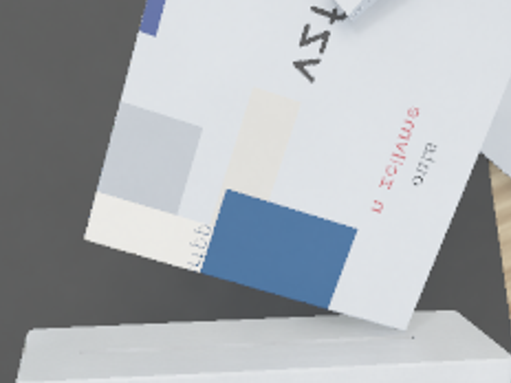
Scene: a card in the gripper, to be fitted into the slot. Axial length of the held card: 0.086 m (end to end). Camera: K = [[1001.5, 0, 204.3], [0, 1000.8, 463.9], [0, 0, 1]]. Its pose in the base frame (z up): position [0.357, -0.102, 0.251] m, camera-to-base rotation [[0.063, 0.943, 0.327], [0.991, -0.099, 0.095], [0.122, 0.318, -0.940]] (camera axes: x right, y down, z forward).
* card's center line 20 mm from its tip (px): [292, 162]
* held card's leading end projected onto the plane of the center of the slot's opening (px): [249, 345]
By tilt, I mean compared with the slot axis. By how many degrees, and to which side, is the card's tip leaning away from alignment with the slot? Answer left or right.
19 degrees, left
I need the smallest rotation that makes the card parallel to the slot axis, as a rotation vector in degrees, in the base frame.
[2, -3, 18]
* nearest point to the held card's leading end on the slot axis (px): [249, 286]
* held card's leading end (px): [249, 286]
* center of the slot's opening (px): [249, 344]
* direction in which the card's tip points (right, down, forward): [-0.30, 0.87, 0.40]
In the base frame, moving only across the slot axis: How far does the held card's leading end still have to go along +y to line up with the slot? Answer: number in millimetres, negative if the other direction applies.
-0.1
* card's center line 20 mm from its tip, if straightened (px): [249, 155]
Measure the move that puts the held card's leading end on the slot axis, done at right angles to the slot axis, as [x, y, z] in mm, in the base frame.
[0.0, -0.1, -0.4]
